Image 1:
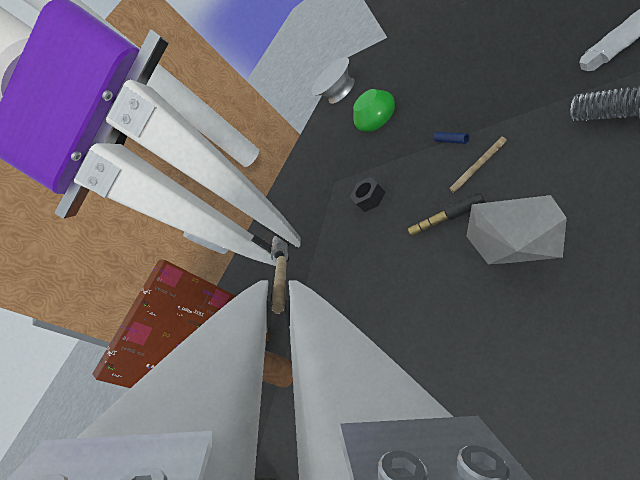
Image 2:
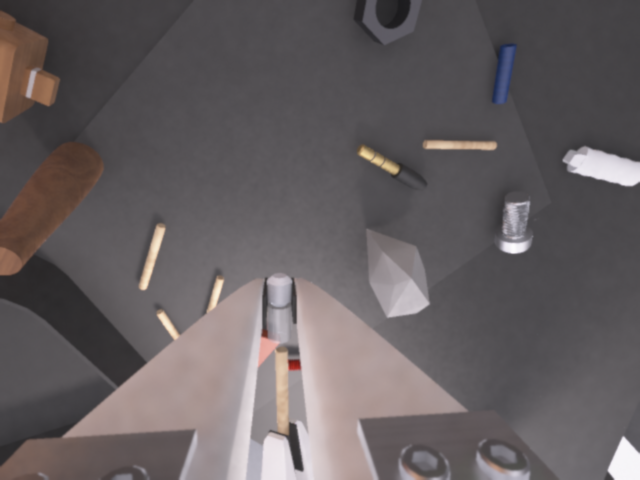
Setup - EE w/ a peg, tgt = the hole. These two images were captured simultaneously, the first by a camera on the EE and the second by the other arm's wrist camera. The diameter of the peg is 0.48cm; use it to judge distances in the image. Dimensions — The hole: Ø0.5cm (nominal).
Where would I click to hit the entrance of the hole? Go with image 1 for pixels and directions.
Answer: (279,256)
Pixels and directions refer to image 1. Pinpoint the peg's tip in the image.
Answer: (281,260)
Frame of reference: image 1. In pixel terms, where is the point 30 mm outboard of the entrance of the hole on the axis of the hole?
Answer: (278,281)
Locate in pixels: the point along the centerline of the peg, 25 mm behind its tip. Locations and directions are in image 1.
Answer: (280,280)
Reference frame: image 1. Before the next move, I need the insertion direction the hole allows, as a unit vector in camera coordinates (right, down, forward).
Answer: [-0.10, -0.32, 0.94]
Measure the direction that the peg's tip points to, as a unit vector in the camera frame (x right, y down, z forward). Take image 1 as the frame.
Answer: [-0.08, -0.28, 0.96]
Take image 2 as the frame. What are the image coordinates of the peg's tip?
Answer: (281,349)
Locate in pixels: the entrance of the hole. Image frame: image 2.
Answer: (279,336)
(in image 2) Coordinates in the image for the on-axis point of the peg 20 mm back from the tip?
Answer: (282,393)
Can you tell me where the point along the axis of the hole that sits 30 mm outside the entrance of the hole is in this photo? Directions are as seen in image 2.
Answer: (279,401)
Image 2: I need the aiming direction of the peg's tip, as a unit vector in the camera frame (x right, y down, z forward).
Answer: [0.01, -0.97, -0.24]
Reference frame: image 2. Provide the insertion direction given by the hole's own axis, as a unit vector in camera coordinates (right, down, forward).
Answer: [0.03, -0.96, -0.28]
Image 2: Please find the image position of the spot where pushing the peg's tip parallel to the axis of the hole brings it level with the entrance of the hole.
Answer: (281,335)
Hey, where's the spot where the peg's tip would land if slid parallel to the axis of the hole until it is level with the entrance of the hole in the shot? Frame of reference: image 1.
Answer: (281,255)
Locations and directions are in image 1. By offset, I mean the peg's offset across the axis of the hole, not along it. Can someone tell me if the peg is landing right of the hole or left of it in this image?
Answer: It's landing right of it.
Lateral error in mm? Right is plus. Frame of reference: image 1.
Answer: 1 mm
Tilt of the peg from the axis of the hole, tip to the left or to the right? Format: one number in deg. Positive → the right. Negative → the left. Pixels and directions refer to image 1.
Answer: 1
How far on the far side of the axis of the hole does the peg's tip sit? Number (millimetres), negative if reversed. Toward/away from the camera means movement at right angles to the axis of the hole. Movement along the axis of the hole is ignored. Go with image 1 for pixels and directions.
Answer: 0
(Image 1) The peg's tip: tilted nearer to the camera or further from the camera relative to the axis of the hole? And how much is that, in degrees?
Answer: 2° further
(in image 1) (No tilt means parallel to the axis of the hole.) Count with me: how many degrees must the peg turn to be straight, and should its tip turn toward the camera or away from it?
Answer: 2 degrees, toward the camera.
